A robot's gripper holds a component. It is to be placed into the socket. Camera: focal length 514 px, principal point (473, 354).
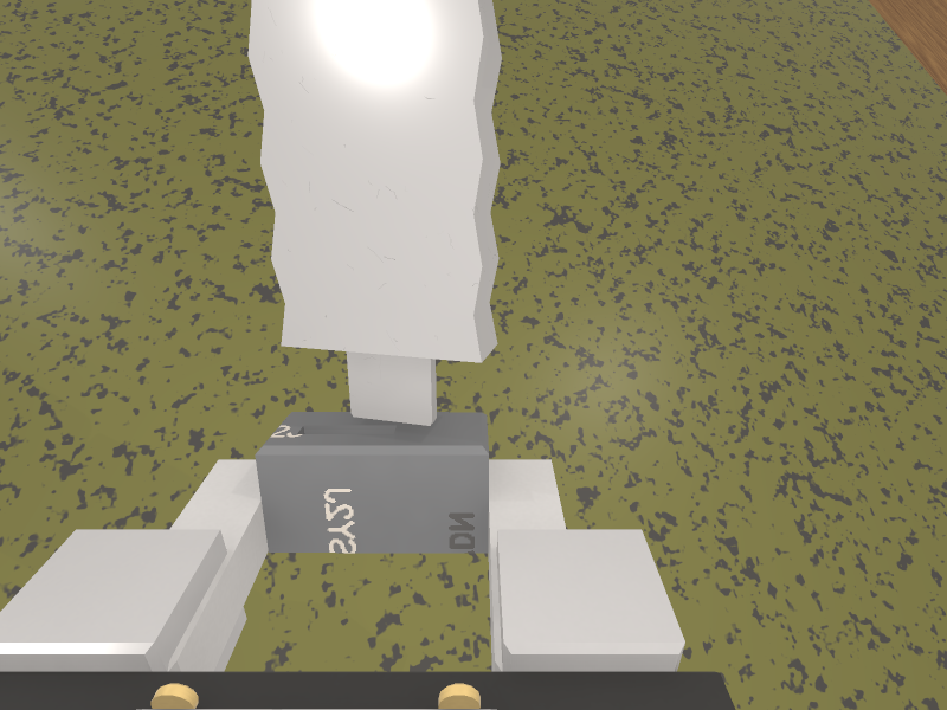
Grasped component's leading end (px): (393, 418)
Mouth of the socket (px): (347, 429)
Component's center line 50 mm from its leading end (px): (380, 151)
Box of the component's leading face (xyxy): [353, 411, 434, 426]
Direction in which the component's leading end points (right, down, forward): [0.00, 0.96, 0.29]
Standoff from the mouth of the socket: 1.6 mm
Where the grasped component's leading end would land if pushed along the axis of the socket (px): (394, 425)
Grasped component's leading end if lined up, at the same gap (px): (347, 422)

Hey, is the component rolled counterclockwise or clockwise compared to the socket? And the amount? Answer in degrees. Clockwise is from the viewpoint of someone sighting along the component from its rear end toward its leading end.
Clockwise, 15°

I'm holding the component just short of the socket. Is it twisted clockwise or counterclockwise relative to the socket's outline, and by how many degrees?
Clockwise, 15 degrees.

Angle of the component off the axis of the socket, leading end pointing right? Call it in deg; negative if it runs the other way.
0

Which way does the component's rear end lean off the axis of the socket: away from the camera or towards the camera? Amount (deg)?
0°
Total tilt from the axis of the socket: 0°
